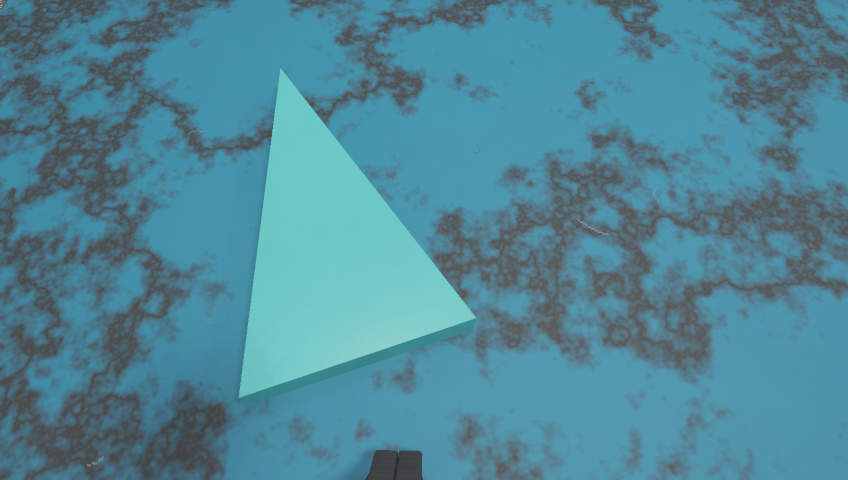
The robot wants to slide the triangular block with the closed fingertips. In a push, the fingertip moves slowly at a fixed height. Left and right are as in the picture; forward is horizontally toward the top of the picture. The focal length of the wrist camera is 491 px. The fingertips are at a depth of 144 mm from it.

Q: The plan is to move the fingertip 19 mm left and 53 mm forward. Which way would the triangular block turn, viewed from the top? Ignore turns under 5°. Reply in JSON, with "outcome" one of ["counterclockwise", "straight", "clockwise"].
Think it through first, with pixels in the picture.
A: The push goes from (398, 462) to (345, 293).
In the picture, it goes mostly up.
The center of mass is at (332, 248).
The push's line passes through the center of mass.
Pushing up, through the center of mass, slides it with almost no turn.
Answer: {"outcome": "straight"}
